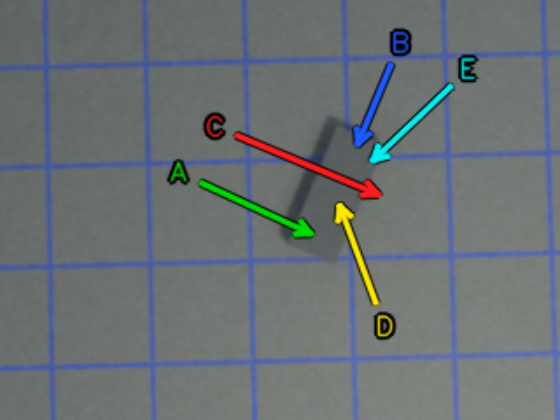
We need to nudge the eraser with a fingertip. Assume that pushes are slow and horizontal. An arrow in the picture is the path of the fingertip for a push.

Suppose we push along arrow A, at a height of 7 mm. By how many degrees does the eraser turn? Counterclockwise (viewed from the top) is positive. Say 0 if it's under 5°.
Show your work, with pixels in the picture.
The push goes from (201, 183) to (310, 233).
In the picture, it goes mostly right.
The center of mass is at (336, 195).
The push's line passes below the center of mass.
Pushing right, below the center of mass, turns it counterclockwise.
Answer: 30
